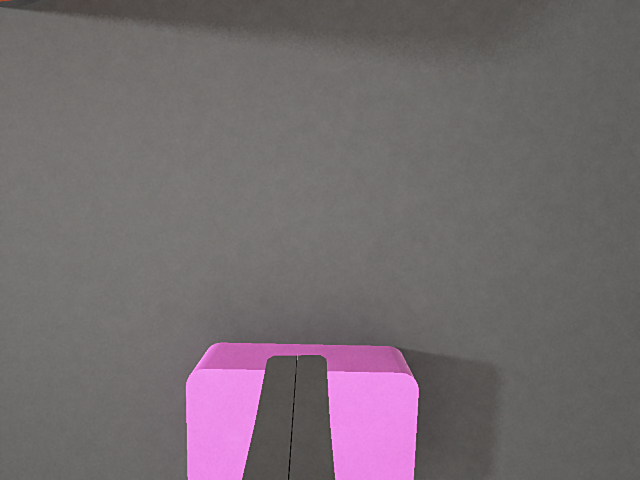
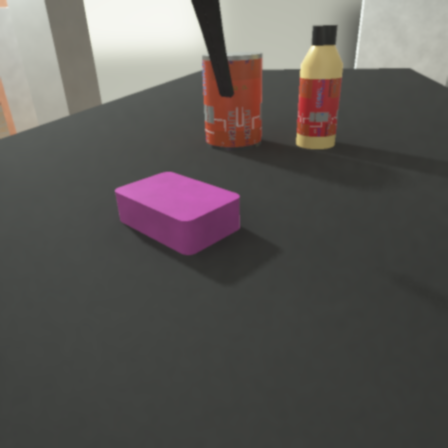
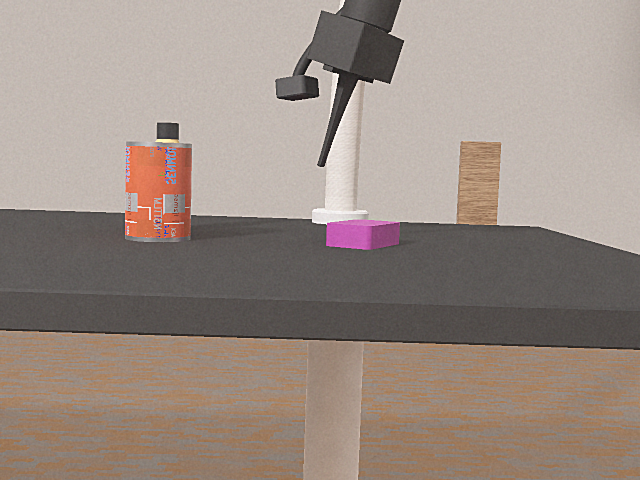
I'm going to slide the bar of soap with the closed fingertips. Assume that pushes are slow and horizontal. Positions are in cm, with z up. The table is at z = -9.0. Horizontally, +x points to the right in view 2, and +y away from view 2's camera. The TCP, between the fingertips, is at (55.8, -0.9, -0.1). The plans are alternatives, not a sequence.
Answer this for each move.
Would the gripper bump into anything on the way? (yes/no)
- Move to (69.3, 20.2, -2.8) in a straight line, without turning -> yes
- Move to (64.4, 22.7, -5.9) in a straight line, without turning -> yes
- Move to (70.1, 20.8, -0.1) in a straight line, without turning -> yes
